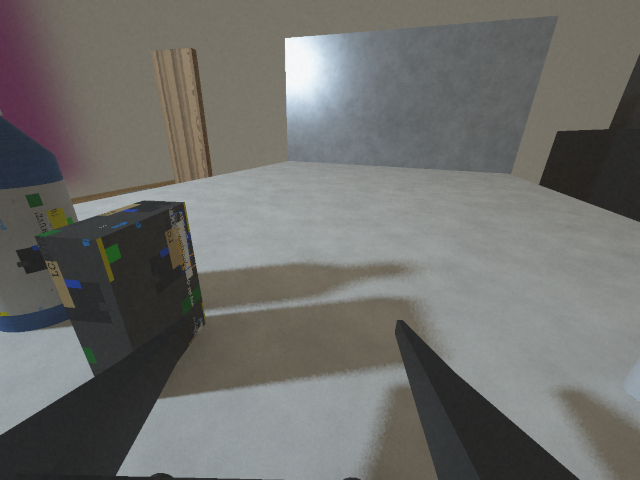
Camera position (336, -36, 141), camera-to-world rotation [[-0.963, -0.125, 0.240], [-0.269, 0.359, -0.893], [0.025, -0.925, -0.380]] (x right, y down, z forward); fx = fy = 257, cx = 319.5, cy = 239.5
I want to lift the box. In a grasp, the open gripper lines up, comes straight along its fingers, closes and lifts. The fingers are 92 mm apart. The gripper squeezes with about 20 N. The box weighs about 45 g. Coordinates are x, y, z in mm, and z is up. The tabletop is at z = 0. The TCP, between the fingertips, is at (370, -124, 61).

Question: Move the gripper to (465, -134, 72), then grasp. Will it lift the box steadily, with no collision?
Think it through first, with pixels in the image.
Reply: Open fingertips: (60, 260) and (224, 264)
Their height above the table: 72 mm
Way in: clear.
The fingers overlap it by 29 mm from their tips.
Width at the pads: 28 mm
Once gripped, the pads press on it head-on.
Weight: about 45 g
Center of mass: (146, 292)
The pads can hold that.
Answer: Yes.
